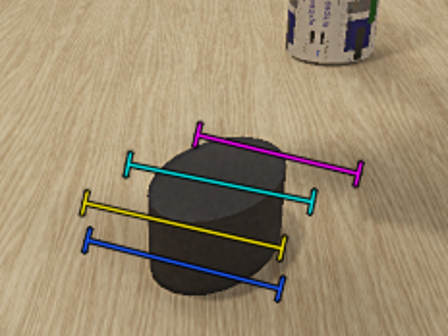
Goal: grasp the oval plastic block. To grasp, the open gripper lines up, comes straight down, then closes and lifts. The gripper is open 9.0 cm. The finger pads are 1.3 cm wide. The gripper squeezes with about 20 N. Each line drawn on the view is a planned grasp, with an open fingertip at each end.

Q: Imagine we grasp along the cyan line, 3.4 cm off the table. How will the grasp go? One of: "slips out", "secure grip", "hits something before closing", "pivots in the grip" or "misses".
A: secure grip
